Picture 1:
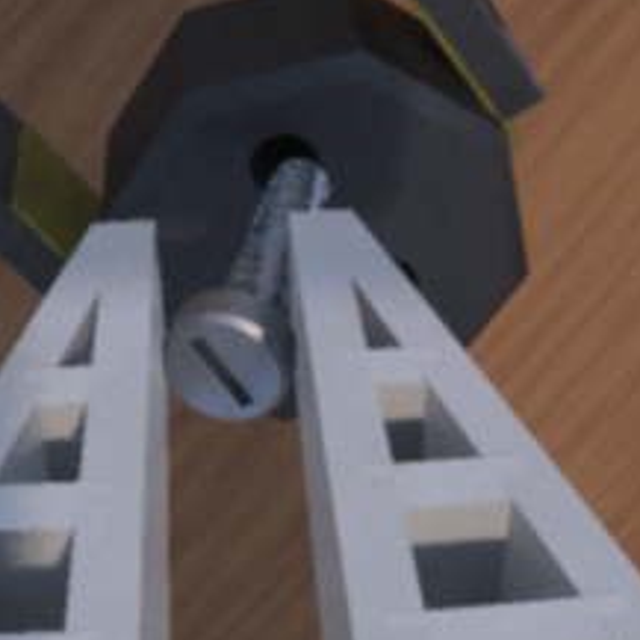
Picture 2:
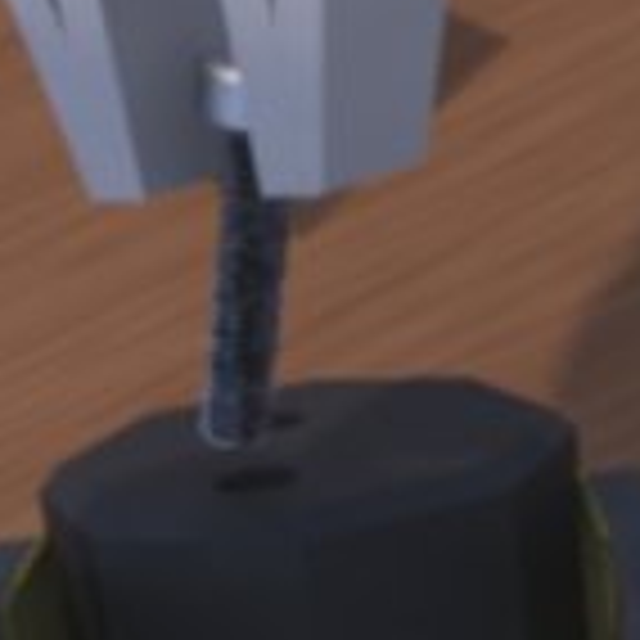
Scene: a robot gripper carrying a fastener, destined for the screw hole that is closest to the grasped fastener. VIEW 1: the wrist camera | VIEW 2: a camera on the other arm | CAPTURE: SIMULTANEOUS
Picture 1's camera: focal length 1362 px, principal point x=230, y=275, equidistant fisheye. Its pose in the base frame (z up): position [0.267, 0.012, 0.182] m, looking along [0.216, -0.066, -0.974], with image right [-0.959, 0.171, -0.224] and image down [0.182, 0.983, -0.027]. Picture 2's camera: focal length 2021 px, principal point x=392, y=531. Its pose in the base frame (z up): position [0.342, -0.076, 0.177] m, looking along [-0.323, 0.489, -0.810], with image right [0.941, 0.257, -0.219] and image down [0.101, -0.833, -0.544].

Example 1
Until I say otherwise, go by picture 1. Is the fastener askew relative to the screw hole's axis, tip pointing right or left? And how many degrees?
16° right
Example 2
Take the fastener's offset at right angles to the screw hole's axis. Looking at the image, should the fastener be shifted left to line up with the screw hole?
Yes
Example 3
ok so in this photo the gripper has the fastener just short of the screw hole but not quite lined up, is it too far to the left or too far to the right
too far to the right
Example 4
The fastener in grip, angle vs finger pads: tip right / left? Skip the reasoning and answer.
Right
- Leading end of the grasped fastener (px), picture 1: x=301, y=183
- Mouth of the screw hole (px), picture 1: x=284, y=165
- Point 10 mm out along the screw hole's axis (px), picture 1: x=292, y=225
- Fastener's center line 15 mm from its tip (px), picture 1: x=260, y=280
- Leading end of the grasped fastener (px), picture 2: x=235, y=433
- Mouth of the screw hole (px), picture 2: x=255, y=479
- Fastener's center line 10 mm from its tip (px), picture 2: x=247, y=301
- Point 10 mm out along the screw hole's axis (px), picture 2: x=235, y=342
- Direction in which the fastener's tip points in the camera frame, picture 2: [-0.12, 0.89, 0.45]
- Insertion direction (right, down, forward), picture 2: [0.12, 0.95, 0.30]
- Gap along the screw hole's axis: 3 mm
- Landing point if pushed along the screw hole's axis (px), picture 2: x=241, y=478
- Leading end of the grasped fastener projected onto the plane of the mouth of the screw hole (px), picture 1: x=298, y=164
